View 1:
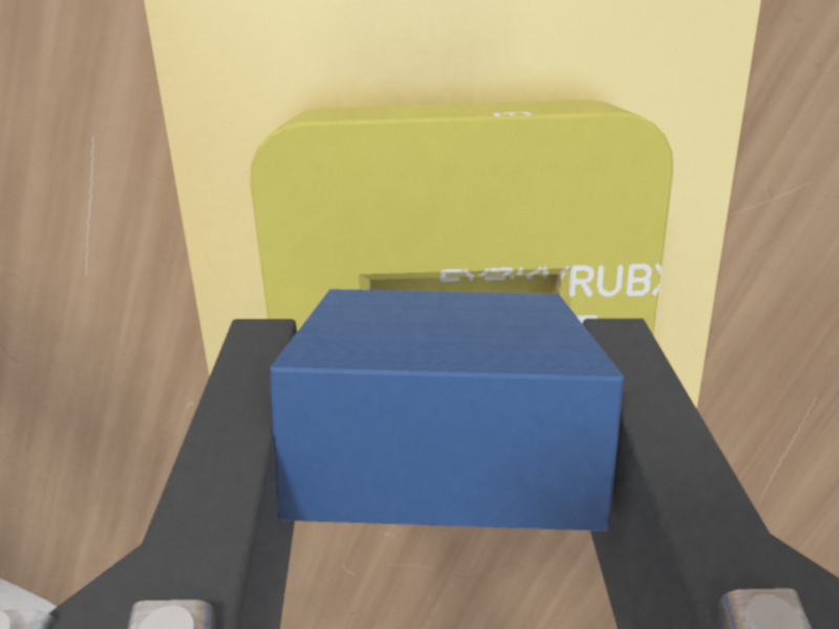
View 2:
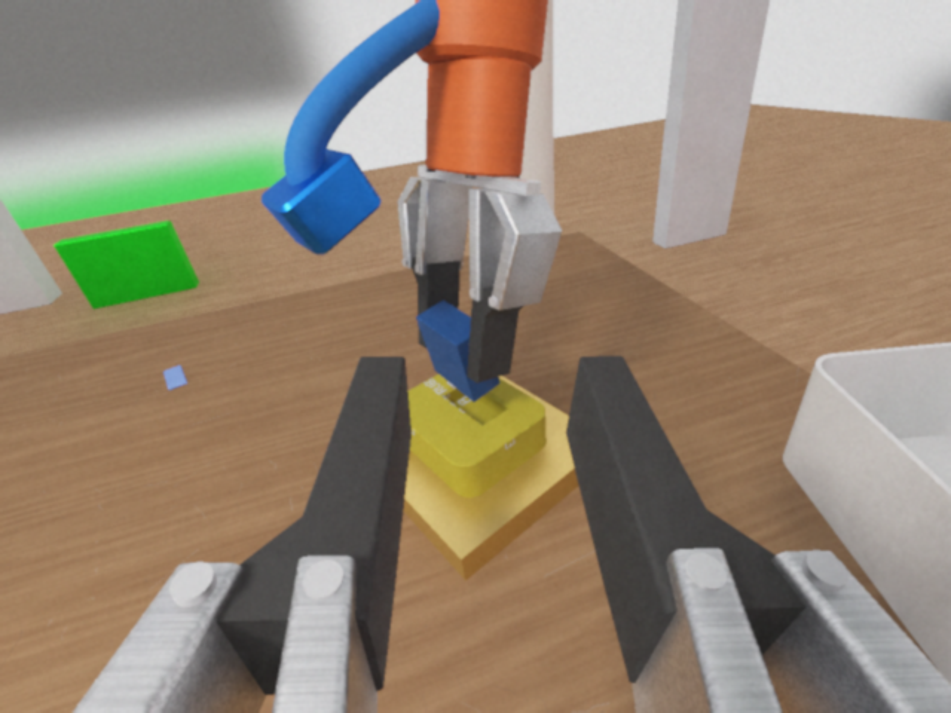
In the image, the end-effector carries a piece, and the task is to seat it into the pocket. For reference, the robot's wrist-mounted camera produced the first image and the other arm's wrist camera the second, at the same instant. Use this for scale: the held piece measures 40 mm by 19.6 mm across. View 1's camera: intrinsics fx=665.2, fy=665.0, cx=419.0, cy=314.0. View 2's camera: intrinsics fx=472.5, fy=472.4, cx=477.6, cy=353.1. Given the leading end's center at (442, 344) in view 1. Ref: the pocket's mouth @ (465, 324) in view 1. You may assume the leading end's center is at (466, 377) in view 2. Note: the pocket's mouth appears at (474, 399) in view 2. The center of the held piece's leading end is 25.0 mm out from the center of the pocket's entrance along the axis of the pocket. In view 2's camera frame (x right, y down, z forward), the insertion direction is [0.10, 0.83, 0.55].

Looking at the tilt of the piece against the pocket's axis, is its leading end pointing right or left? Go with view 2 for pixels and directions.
right

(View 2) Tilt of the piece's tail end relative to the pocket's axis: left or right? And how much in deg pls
left, 6°

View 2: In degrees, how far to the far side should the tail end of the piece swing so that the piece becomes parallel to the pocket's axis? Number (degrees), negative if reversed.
+6

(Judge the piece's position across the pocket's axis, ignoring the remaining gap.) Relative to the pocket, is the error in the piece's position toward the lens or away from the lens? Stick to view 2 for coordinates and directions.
Toward the lens

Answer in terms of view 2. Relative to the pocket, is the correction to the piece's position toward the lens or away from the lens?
Away from the lens

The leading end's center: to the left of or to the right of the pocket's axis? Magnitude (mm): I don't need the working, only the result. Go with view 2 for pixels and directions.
left, 2.9 mm

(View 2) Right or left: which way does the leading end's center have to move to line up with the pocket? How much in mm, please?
right, 2.9 mm

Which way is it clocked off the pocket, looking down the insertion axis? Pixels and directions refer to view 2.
Clockwise

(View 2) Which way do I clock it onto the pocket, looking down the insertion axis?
Counterclockwise
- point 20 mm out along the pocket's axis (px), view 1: (473, 367)
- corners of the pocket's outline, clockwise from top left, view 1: (368, 282), (563, 277), (558, 364), (373, 369)
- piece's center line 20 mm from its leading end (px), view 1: (443, 384)
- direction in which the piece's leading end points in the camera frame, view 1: [0.03, -0.25, 0.97]
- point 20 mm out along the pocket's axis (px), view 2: (471, 374)
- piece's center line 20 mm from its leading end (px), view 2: (459, 352)
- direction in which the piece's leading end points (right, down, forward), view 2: [0.20, 0.74, 0.64]
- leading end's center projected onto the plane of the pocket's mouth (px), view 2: (471, 409)
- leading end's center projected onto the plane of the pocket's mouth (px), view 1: (438, 293)
